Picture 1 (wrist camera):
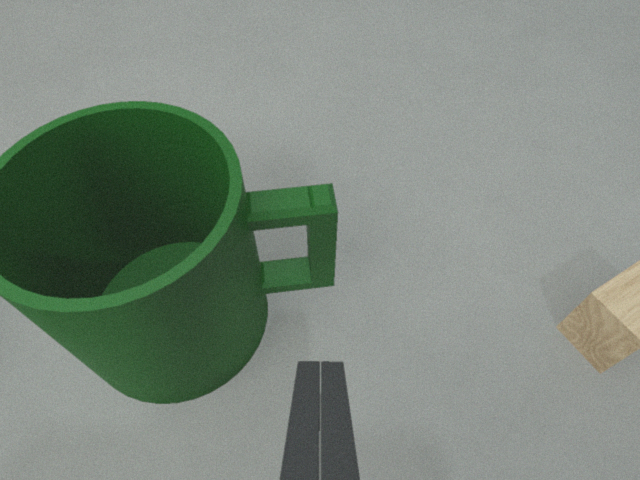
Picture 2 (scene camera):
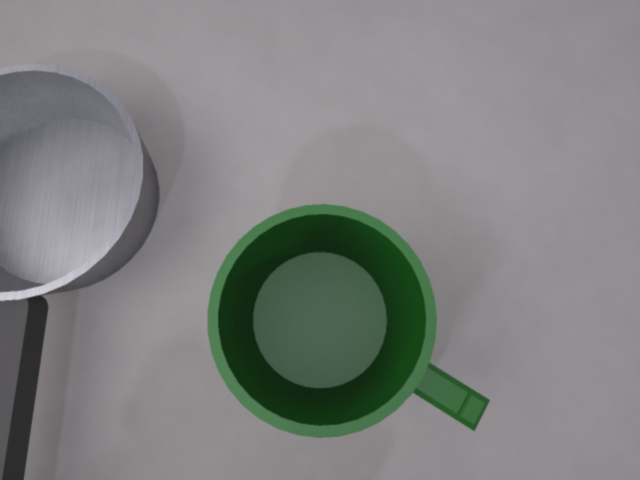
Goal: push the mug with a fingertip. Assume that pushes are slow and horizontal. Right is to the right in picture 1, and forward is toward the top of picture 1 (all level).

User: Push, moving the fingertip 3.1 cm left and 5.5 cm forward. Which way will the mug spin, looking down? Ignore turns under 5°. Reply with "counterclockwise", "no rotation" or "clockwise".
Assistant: counterclockwise

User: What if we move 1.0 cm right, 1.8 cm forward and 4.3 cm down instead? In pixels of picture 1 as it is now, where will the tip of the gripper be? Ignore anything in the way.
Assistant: [347, 370]

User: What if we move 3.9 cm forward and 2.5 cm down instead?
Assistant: [320, 296]

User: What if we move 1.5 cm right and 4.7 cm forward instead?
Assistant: [366, 238]
